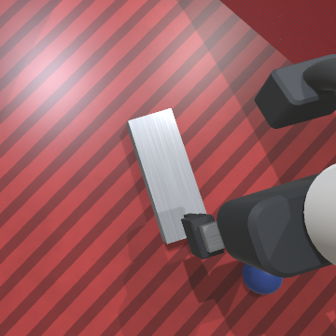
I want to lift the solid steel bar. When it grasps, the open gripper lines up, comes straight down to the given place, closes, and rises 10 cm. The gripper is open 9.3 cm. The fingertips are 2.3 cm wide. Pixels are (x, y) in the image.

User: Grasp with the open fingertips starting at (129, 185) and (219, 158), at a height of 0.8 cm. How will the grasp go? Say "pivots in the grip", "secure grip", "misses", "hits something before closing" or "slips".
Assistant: secure grip
